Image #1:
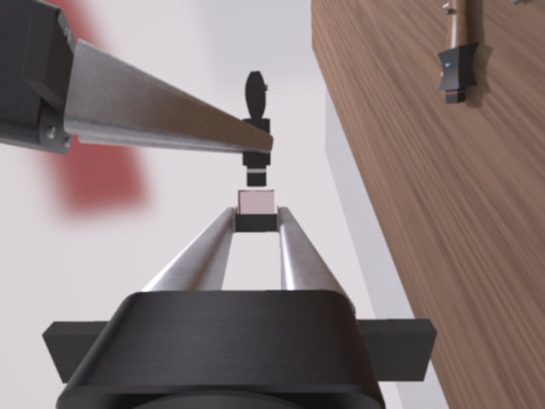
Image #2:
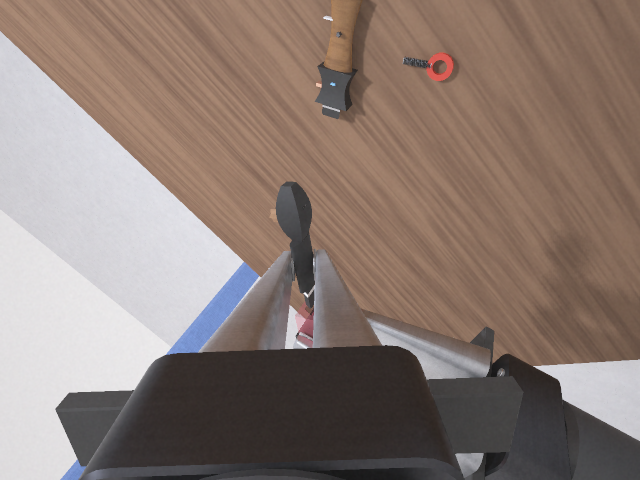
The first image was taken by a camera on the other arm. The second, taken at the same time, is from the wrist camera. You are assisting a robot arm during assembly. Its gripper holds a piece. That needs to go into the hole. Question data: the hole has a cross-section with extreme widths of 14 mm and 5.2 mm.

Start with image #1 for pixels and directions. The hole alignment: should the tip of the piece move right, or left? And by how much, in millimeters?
0.1 mm left
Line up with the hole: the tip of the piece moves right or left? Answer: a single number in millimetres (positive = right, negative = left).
-0.1
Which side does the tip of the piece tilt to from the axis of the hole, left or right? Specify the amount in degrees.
0 deg
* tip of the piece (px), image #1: (256, 186)
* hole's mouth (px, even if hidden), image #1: (256, 190)
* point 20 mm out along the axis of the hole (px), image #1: (256, 156)
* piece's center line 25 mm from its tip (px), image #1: (256, 144)
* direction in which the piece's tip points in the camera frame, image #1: [0.01, 1.00, -0.03]
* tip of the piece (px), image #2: (312, 301)
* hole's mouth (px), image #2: (312, 305)
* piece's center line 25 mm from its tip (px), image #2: (304, 263)
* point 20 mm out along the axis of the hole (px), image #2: (306, 275)
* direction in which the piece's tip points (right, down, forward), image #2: [0.14, 0.85, 0.51]
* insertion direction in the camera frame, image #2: [0.14, 0.85, 0.51]
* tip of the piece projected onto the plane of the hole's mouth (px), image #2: (313, 304)
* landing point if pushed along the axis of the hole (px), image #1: (256, 190)
